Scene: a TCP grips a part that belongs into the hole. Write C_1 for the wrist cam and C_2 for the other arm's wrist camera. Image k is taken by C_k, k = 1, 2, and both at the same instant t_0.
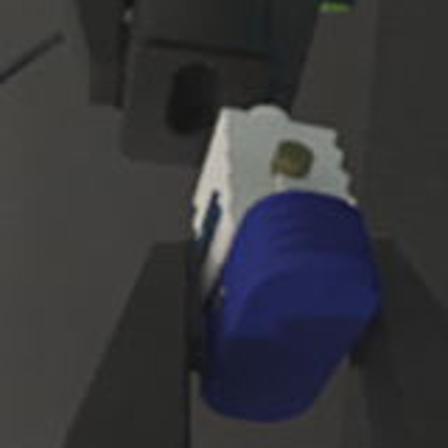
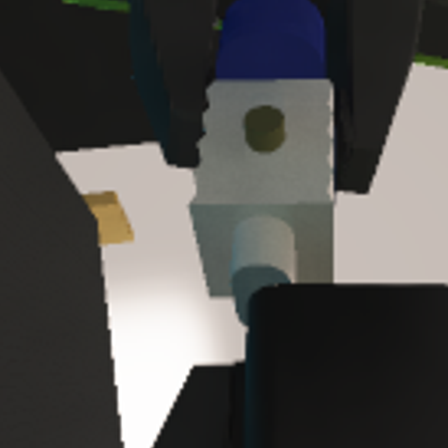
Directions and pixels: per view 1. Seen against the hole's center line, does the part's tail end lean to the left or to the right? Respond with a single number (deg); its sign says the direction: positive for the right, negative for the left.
-1
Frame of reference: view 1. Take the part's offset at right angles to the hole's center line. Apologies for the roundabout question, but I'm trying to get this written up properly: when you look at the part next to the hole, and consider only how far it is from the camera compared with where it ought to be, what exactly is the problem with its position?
It's too far from the camera
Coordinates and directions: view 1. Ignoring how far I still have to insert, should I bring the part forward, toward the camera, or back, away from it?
I should bring it forward.
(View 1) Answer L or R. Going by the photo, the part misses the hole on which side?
R
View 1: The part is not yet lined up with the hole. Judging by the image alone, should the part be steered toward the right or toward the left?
Toward the left
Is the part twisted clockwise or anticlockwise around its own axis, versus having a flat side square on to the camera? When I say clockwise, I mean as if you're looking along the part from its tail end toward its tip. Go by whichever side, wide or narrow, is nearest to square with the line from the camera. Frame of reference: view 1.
Clockwise
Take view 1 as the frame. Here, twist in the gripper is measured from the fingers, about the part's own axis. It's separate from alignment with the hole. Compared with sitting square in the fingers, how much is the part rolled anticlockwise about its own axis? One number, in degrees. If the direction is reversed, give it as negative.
-14
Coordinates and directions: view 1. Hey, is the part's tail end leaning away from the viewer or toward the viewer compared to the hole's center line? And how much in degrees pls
Toward, 6 degrees
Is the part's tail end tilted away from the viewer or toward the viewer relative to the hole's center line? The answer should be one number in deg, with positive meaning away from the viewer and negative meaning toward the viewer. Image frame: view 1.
-6
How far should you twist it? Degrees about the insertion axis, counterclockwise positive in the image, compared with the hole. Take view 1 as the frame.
+4
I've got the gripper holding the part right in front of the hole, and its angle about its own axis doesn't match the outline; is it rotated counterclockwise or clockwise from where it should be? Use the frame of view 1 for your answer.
It's rotated 4° clockwise from where it should be.
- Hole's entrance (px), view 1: [194, 102]
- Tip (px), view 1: [258, 141]
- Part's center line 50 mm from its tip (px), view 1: [277, 304]
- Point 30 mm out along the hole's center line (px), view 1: [197, 190]
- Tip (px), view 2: [263, 300]
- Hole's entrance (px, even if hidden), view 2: [354, 341]
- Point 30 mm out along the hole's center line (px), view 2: [343, 221]
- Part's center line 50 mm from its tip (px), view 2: [275, 115]
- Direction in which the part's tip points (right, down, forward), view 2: [-0.05, 0.81, -0.58]
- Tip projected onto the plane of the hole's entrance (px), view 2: [262, 345]
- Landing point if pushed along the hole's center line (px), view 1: [255, 113]
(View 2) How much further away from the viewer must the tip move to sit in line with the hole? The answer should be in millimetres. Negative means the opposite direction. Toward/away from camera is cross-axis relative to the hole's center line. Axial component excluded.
-0.1
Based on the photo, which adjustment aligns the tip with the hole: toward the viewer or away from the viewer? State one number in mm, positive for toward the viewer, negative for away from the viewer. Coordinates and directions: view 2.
0.1
